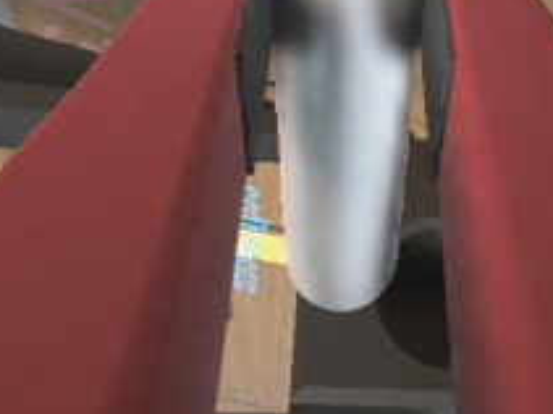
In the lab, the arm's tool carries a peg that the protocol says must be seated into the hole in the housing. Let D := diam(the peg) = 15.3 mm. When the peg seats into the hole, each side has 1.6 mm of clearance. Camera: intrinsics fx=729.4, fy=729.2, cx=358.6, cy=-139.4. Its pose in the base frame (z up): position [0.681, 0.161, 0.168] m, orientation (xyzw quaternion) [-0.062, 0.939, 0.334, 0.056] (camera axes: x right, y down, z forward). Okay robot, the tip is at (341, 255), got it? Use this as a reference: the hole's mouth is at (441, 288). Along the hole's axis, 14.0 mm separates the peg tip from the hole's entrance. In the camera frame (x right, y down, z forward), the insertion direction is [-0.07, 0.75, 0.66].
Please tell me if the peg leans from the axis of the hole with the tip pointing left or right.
right
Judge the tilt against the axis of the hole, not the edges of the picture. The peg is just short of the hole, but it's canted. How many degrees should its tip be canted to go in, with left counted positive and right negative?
+5°
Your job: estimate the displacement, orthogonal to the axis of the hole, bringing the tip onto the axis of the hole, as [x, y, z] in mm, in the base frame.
[-15.9, -0.1, -3.3]
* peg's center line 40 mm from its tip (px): (345, 63)
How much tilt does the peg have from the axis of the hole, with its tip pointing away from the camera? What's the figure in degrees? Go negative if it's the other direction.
-6
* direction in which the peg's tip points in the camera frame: [-0.03, 0.82, 0.57]
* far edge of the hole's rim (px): (455, 229)
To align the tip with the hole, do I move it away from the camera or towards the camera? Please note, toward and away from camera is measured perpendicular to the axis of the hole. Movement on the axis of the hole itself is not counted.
away
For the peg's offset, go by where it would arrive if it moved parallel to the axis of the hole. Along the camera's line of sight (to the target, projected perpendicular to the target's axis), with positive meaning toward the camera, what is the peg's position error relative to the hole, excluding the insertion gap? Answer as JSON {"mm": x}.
{"mm": 6.1}
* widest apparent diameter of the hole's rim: 135 px
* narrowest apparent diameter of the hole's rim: 116 px
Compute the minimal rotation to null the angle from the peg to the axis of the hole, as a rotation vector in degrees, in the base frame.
[-6, 0, -4]
